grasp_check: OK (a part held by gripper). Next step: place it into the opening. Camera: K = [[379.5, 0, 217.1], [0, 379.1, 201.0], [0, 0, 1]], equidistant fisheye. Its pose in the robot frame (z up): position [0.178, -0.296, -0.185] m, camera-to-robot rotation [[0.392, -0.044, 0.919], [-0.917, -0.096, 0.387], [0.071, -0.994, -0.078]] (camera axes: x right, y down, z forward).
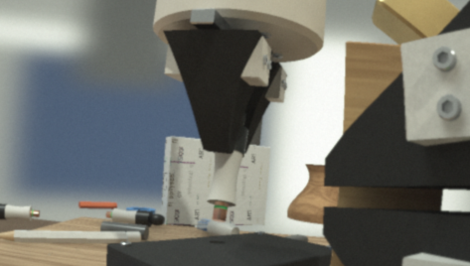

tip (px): x=218, y=220
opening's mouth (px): x=217, y=242
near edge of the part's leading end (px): x=219, y=219
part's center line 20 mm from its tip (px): x=225, y=177
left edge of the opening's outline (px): x=209, y=241
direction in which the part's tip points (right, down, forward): [-0.15, 0.97, -0.20]
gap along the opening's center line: 9 mm
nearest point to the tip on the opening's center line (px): x=218, y=221
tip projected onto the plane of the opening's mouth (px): x=217, y=240
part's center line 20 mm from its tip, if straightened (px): x=222, y=175

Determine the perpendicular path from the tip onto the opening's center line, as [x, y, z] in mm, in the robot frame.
[-3.3, -1.3, 0.0]

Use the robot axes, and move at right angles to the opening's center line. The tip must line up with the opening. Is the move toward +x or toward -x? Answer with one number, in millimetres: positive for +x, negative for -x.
-3

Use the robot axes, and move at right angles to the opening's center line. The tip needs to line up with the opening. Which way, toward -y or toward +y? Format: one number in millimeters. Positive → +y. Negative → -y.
-1

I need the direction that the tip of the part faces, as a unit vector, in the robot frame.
[-0.28, -0.03, -0.96]

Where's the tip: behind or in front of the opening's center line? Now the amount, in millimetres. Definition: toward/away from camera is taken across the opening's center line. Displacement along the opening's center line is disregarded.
Unclear from this view: somewhere between 4 mm in front and 7 mm behind. I'd look again from closer, or from another side.

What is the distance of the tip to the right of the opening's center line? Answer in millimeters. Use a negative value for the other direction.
0

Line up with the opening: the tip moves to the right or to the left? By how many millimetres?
0 mm

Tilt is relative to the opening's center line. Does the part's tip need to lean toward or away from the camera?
It needs to lean away from the camera.

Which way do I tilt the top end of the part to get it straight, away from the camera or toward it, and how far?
Toward the camera, 16.0 degrees
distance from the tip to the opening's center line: 4 mm
